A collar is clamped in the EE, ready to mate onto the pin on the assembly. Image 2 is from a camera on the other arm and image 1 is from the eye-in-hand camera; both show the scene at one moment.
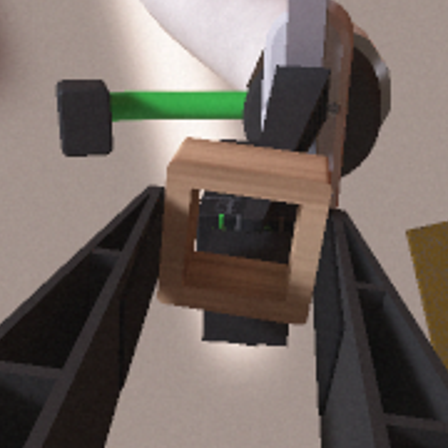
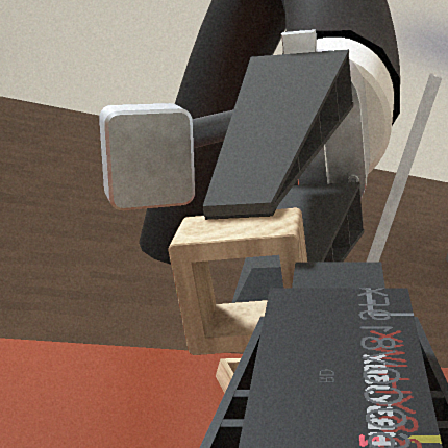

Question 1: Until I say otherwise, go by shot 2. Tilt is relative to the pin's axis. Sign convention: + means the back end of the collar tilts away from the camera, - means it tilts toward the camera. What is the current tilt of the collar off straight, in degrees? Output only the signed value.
-1.9

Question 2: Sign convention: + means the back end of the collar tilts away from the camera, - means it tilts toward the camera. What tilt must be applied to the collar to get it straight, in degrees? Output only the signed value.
+1.9

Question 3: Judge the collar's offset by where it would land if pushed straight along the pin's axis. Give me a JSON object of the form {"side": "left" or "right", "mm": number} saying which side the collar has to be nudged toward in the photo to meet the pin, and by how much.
{"side": "right", "mm": 23}

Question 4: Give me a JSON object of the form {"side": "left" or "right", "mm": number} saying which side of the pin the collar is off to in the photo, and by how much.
{"side": "left", "mm": 23}

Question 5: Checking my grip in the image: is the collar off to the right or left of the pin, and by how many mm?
Left, 23 mm
